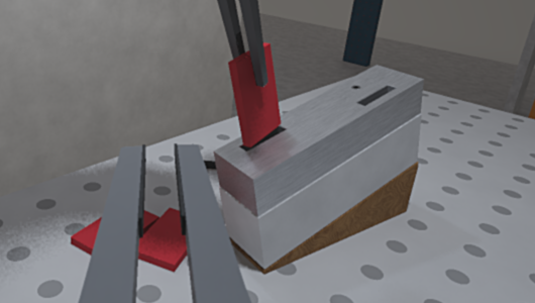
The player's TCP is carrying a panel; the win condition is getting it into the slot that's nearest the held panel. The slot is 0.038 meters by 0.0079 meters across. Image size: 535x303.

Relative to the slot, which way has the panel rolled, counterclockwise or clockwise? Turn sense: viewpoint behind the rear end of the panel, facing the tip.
Counterclockwise

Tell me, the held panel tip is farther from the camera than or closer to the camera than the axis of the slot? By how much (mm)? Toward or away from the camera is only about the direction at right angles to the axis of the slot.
0.0 mm

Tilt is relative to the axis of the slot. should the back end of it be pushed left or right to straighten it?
right

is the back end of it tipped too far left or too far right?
left

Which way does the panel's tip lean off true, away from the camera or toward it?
Toward

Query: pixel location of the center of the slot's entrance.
[263, 137]

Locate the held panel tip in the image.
[262, 134]

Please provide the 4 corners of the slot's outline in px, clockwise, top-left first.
[239, 146], [279, 125], [286, 129], [246, 151]

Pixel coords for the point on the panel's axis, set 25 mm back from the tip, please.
[257, 103]

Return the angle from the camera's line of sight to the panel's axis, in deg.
60

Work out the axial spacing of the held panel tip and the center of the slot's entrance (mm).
2.9

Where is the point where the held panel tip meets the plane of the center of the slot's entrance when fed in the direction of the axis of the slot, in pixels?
[263, 137]
